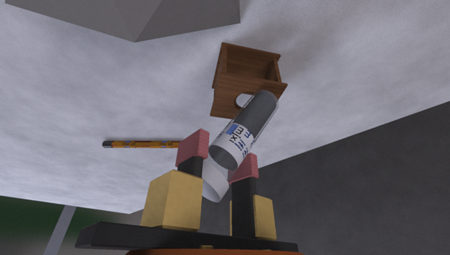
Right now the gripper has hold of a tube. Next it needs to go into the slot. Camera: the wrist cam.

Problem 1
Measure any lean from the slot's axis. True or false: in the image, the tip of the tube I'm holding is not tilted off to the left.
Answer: True
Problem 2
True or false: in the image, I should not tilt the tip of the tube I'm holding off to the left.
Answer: False
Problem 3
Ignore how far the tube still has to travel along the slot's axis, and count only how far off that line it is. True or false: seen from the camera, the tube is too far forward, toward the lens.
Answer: True
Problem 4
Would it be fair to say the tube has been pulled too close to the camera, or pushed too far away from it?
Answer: pulled
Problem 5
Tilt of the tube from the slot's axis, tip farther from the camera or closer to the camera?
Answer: farther
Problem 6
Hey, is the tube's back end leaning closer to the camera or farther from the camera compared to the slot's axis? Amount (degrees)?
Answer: closer, 14 deg
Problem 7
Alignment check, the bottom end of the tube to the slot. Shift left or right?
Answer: left
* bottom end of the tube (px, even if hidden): (266, 100)
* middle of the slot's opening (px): (249, 102)
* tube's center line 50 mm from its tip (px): (230, 147)
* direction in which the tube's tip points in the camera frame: [0.54, -0.64, 0.55]
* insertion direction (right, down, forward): [0.01, -0.83, 0.56]
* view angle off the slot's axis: 49 deg
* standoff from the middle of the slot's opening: 8 mm
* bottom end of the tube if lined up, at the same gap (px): (249, 110)
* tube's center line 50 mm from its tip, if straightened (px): (274, 162)
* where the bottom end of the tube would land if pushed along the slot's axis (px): (264, 92)
